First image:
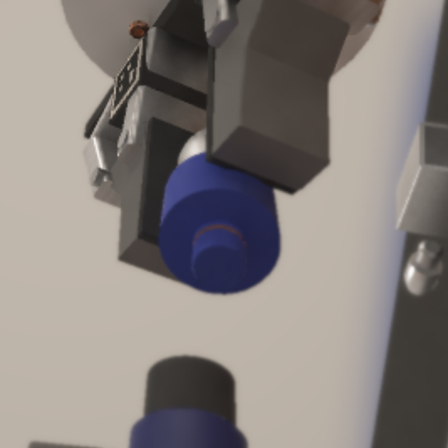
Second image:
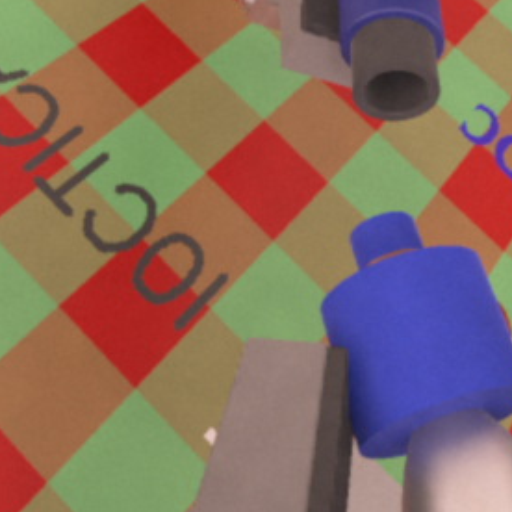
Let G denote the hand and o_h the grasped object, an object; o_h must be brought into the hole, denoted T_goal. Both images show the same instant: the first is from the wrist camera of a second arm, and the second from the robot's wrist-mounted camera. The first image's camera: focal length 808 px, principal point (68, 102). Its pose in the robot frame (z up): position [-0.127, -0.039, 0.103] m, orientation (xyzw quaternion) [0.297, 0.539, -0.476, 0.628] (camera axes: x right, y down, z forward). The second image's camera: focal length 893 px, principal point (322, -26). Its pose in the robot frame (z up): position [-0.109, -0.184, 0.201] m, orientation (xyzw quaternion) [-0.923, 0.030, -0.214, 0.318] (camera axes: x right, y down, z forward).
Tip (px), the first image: (219, 268)
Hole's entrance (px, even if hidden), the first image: (190, 382)
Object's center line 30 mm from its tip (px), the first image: (219, 183)
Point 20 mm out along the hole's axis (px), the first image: (195, 270)
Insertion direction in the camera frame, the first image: [-0.15, 0.61, -0.78]
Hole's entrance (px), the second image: (396, 93)
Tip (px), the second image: (380, 227)
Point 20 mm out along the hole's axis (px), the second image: (406, 219)
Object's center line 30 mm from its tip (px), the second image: (471, 494)
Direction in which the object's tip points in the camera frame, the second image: [-0.27, -0.73, 0.63]
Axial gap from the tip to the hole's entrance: 19.5 mm
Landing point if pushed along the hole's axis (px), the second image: (373, 105)
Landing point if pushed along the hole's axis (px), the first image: (218, 377)
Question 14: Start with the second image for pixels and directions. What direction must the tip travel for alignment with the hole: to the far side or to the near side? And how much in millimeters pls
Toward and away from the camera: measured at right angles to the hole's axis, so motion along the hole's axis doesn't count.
Near side, 2.4 mm
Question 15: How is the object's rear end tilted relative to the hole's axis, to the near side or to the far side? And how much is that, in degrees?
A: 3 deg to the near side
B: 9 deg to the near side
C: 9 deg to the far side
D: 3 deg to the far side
C
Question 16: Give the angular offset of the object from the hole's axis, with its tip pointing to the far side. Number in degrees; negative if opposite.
-9
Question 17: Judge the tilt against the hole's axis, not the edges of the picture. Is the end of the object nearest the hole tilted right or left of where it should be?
left
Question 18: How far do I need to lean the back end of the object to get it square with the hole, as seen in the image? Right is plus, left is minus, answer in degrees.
-15°
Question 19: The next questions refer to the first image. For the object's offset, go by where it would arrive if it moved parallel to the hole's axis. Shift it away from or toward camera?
Away
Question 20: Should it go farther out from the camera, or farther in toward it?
Farther out from the camera, 1.6 mm.
